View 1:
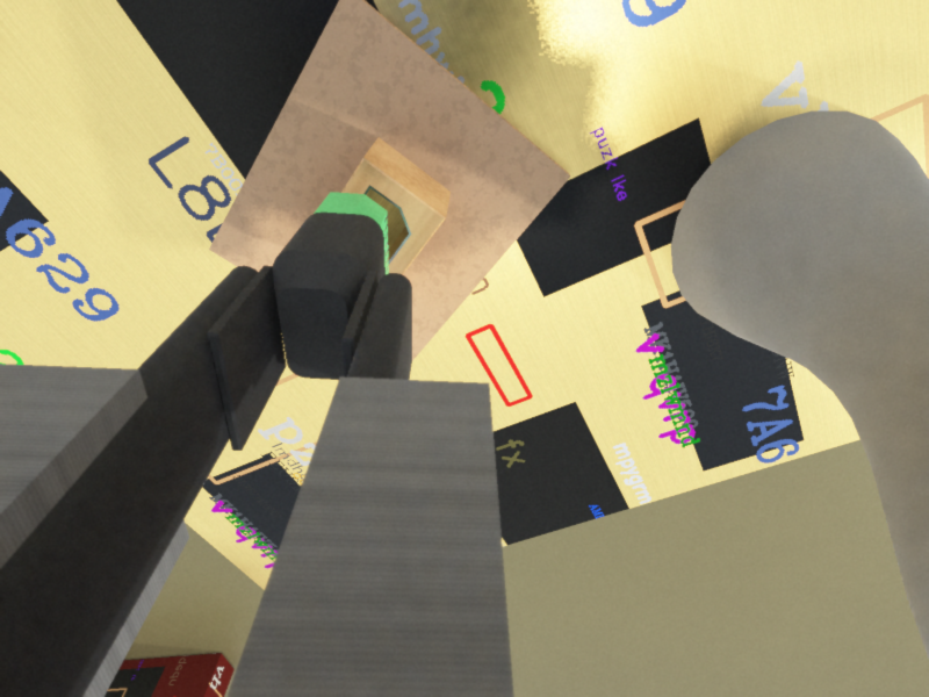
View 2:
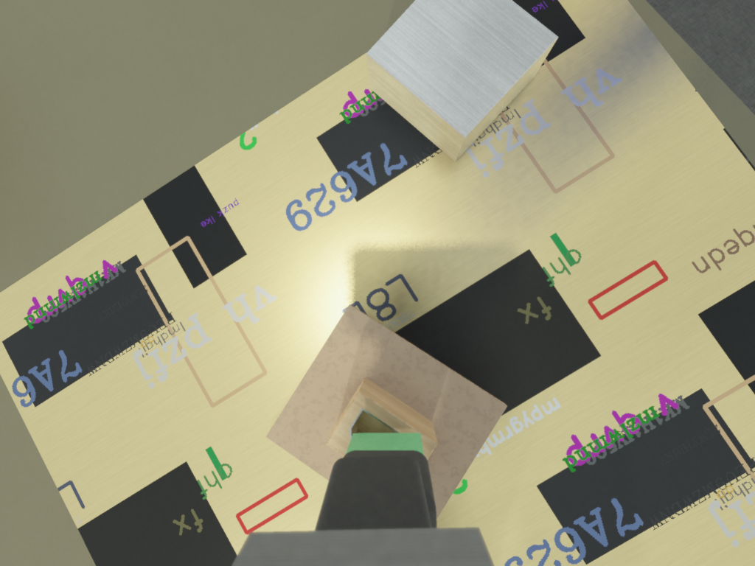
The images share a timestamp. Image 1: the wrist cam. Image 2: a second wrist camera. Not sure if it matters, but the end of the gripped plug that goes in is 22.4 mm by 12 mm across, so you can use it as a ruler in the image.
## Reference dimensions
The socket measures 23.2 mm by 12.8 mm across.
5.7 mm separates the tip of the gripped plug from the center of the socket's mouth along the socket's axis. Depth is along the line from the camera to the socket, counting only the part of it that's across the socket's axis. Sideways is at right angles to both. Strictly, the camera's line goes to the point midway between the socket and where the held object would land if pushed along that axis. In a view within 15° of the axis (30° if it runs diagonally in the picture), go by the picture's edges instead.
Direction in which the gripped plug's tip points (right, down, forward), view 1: [0.02, -0.55, 0.83]
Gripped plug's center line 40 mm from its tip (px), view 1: (316, 335)
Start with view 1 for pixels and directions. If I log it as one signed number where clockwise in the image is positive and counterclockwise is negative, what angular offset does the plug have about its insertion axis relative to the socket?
-34°
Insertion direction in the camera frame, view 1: [0.02, -0.55, 0.83]
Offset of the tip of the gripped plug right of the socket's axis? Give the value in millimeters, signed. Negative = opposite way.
-1.3
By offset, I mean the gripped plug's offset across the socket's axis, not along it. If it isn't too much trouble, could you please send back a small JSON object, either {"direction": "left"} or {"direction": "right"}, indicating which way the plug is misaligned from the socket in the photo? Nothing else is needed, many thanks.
{"direction": "left"}
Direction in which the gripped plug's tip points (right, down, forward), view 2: [0.07, 0.05, 1.00]
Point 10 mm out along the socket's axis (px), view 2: (379, 458)
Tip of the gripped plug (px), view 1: (361, 242)
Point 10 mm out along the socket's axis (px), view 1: (359, 260)
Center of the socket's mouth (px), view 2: (380, 444)
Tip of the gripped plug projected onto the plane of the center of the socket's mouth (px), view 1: (366, 233)
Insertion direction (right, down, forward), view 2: [0.07, 0.05, 1.00]
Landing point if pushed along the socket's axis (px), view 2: (387, 443)
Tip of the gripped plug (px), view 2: (387, 451)
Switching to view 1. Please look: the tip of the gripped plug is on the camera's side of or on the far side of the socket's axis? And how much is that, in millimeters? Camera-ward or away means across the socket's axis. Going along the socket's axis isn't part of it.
Camera's side, 2.1 mm
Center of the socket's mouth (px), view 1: (367, 243)
